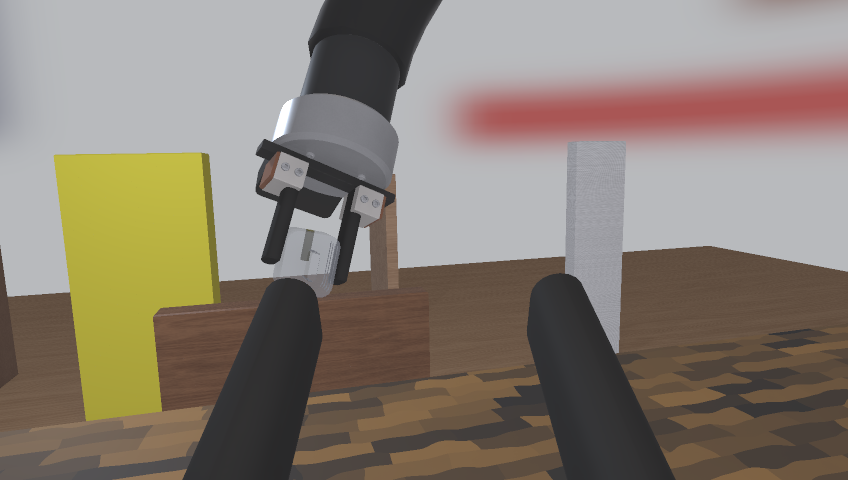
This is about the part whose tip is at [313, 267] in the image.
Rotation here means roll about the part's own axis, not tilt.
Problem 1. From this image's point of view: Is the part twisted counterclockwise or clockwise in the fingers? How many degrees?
9.8° counterclockwise
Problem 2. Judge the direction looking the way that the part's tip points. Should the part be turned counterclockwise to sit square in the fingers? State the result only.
Yes
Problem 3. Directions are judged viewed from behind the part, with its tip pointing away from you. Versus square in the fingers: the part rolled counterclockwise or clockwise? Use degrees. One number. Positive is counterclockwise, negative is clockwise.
-9.8
